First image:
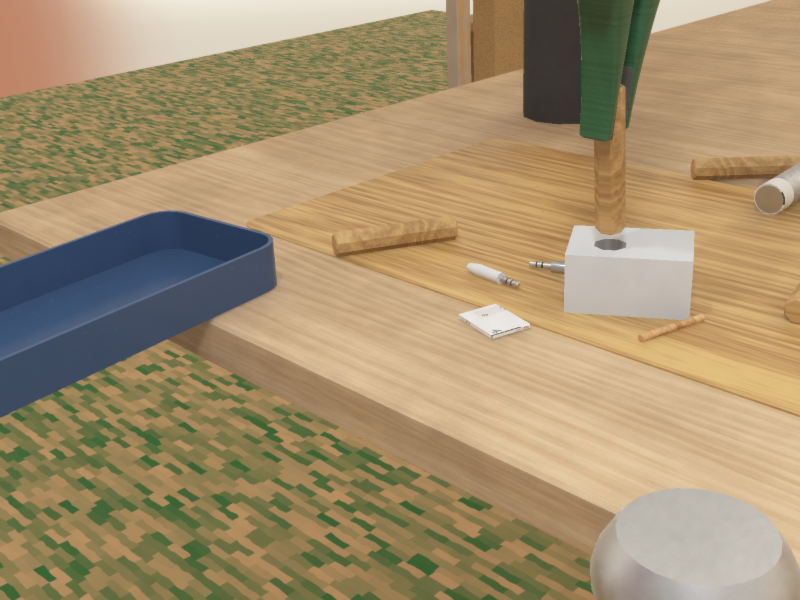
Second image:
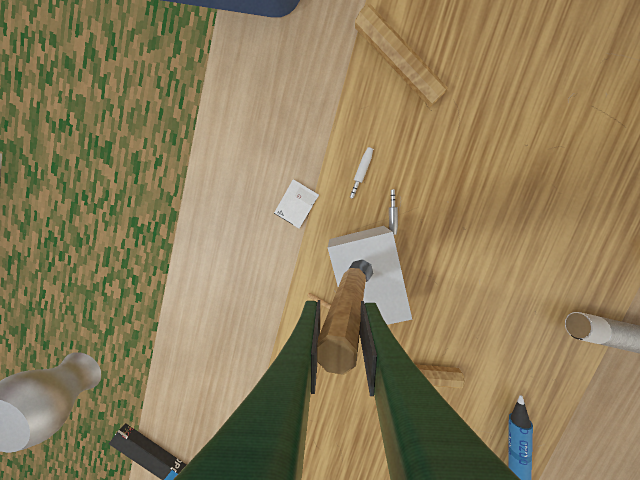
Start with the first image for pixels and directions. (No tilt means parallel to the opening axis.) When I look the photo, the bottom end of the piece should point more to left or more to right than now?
left
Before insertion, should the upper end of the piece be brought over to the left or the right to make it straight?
right
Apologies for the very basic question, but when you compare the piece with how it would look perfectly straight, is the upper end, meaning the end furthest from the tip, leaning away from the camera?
No
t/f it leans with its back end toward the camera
true
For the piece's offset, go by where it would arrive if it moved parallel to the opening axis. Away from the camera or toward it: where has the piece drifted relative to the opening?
Toward it
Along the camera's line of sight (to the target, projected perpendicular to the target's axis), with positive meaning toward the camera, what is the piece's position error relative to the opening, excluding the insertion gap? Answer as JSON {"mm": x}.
{"mm": 5.2}
